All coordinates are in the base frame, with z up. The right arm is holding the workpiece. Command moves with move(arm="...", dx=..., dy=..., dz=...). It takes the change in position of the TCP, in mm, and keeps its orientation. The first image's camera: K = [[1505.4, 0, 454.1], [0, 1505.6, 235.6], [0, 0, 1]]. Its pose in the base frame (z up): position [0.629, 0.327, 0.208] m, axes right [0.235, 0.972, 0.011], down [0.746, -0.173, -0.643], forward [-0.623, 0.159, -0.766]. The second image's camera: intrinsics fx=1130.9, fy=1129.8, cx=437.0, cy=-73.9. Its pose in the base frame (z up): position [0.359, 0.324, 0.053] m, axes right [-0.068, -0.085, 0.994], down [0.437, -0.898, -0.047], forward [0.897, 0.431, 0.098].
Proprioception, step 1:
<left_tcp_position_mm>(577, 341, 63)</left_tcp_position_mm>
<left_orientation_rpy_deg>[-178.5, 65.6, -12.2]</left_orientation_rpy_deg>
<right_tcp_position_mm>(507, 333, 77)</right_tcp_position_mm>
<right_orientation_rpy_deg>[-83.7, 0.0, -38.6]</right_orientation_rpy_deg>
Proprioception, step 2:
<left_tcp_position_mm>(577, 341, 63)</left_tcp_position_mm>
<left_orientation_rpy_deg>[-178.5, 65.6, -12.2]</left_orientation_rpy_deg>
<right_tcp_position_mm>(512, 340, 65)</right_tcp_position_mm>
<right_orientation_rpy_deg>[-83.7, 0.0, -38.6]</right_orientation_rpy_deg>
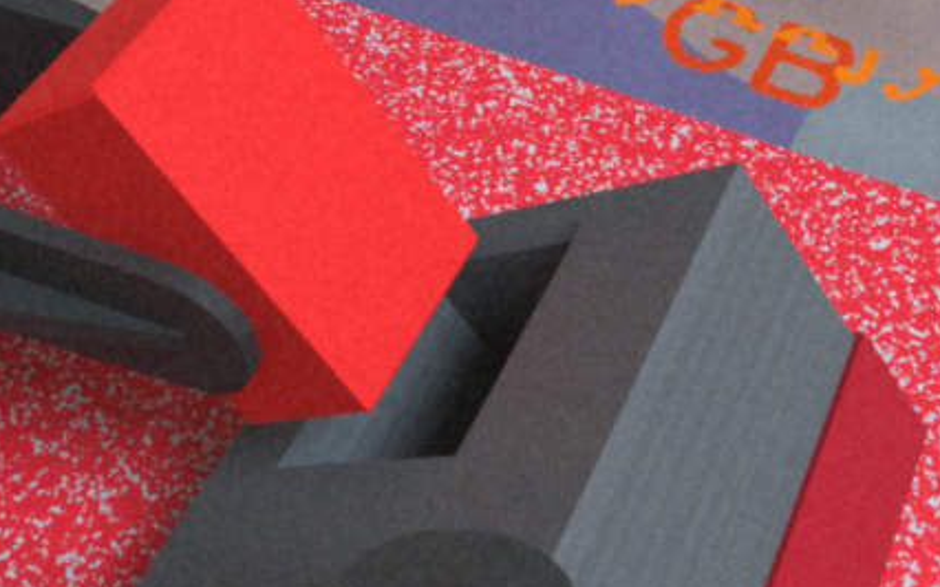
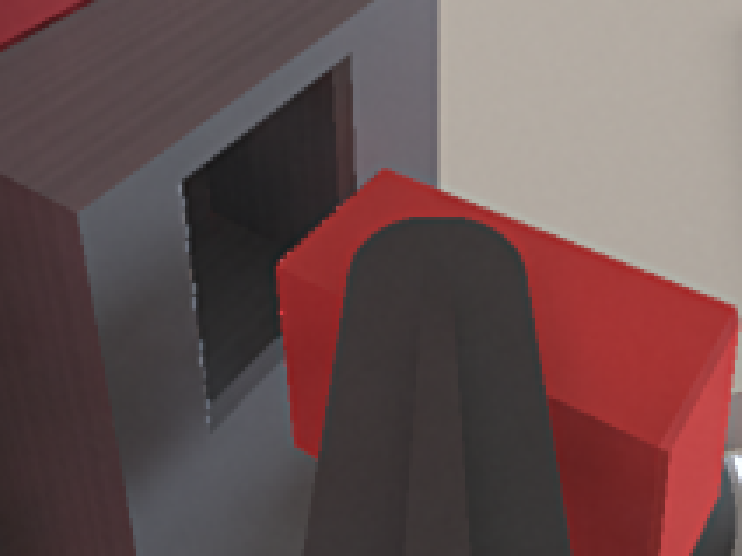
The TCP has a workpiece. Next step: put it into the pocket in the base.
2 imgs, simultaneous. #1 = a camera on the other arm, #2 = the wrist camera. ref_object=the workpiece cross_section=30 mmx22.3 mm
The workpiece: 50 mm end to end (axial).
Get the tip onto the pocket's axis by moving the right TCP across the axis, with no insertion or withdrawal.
move(arm="right", dx=-5, dy=4, dz=0)
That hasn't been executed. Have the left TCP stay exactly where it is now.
move(arm="left", dx=0, dy=0, dz=0)
